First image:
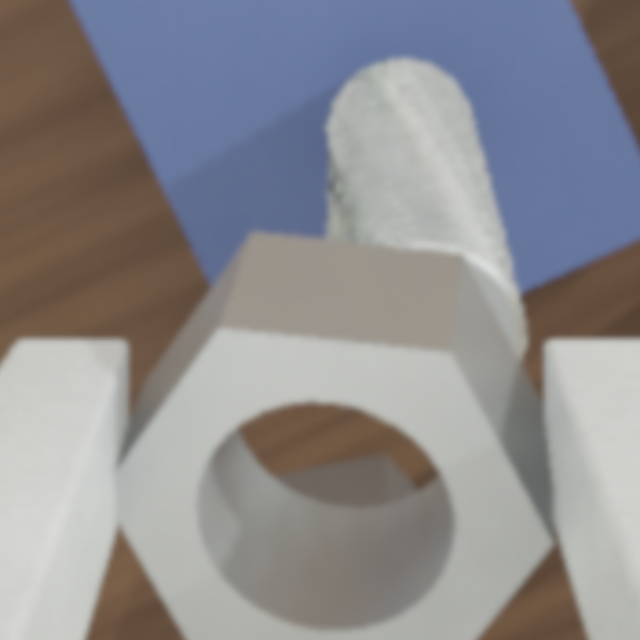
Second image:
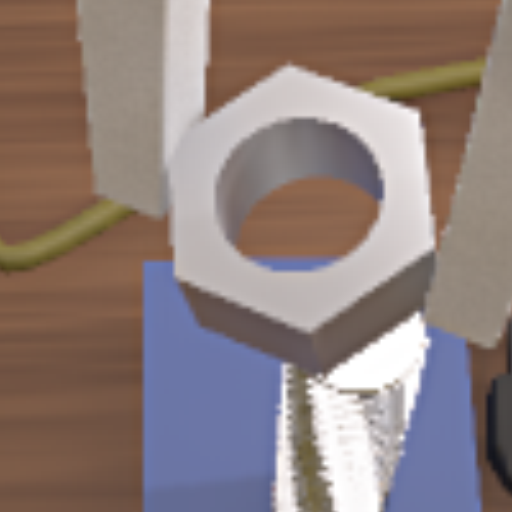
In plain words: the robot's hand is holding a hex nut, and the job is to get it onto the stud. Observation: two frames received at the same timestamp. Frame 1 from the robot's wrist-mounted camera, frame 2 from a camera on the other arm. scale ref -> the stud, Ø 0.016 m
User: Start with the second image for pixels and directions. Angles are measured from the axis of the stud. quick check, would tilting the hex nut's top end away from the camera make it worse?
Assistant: no
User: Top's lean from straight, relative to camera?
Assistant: 6.5° toward the camera.
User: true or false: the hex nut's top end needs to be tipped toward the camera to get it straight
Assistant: false
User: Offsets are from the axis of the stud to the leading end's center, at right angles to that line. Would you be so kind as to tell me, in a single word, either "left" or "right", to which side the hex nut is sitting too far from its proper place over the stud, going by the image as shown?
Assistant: left
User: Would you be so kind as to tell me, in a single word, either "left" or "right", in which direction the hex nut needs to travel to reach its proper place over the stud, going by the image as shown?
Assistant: right
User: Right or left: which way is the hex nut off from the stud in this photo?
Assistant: It's off to the left.
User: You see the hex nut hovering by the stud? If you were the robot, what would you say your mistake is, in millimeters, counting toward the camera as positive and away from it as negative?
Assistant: -2 mm
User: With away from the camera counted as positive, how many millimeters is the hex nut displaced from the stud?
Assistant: 2 mm
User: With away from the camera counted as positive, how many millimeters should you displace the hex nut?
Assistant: -2 mm
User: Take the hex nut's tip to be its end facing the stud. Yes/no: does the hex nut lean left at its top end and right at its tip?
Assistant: yes
